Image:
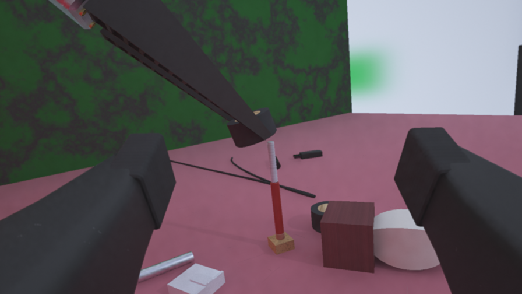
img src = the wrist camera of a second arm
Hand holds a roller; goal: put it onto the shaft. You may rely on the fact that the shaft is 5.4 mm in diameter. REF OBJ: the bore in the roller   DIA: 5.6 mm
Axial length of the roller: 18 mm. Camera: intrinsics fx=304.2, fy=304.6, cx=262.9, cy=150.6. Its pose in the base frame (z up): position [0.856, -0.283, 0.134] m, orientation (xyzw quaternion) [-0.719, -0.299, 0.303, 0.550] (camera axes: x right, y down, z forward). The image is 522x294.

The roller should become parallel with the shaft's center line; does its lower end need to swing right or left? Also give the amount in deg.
left, 14.7°
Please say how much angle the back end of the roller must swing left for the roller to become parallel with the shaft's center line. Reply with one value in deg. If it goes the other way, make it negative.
-14.7
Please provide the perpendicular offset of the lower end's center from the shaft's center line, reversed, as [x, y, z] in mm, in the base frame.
[3.0, 10.9, 0.0]
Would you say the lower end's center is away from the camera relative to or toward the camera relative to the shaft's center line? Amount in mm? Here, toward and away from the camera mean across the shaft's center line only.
Can't tell exactly from this view: somewhere between 15 mm toward and 2 mm away. A closer look or another angle would help.
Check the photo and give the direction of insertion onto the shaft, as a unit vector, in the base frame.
[0.00, 0.00, -1.00]
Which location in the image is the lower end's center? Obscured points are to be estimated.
[256, 138]
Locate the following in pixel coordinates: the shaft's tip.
[270, 141]
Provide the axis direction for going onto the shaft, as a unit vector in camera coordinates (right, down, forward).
[0.11, 0.97, 0.21]
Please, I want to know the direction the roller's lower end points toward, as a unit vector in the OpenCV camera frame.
[0.35, 0.89, 0.28]
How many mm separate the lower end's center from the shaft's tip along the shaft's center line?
5 mm
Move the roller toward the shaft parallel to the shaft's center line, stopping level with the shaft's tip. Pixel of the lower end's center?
[257, 144]
